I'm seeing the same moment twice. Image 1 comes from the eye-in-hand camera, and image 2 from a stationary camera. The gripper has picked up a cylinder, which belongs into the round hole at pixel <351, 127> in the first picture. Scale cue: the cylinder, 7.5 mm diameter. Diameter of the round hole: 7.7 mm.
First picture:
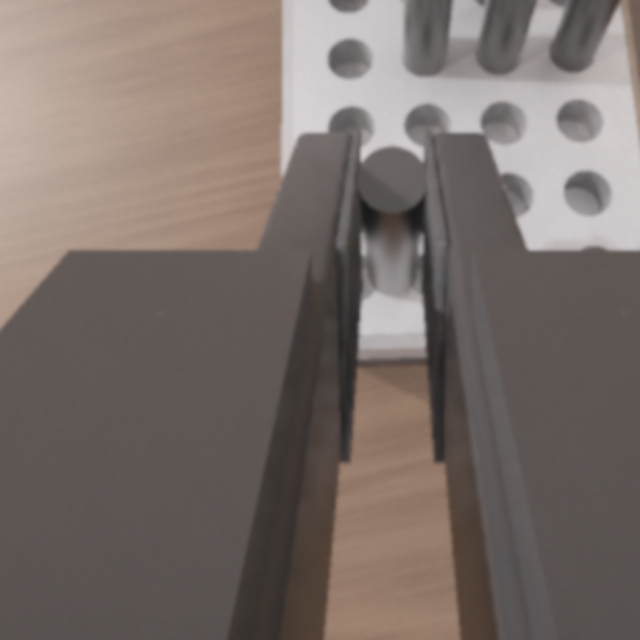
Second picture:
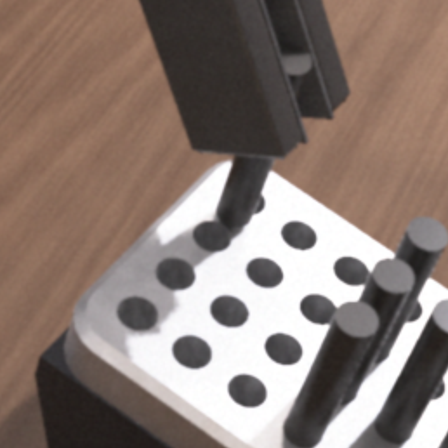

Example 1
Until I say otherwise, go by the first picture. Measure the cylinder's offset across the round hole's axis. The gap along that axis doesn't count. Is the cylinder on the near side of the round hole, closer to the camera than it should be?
Yes
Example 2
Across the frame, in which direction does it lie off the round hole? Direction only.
right
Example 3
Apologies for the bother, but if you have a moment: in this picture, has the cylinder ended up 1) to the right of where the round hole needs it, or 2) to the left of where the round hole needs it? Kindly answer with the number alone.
1
